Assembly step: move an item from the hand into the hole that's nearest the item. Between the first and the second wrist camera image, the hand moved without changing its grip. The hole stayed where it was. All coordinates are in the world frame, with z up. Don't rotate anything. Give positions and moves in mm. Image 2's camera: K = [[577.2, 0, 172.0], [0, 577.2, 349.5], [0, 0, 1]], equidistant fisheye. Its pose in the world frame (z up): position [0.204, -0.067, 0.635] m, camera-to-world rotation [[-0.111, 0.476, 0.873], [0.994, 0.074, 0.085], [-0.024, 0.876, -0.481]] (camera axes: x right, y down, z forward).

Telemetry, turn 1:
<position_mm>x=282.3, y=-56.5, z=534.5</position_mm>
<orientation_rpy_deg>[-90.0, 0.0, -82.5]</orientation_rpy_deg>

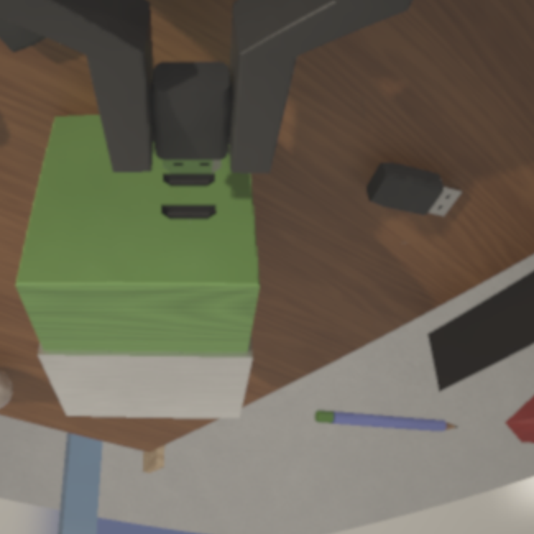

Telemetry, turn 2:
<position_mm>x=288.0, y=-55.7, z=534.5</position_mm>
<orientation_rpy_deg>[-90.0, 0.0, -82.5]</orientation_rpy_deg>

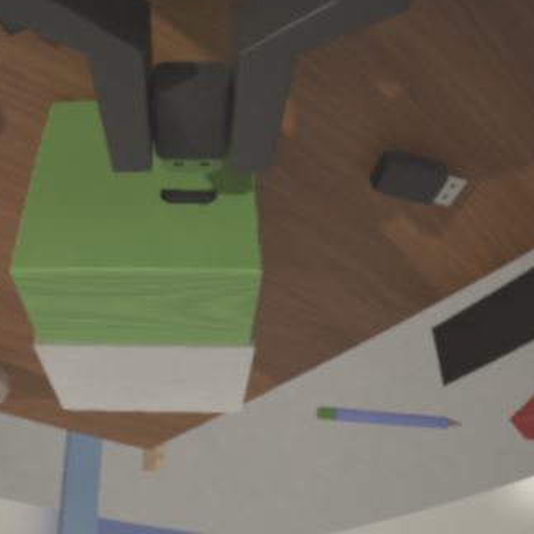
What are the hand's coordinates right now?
x=288.0, y=-55.7, z=534.5

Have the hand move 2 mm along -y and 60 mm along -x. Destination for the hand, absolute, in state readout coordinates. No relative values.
x=228.0, y=-57.7, z=534.5
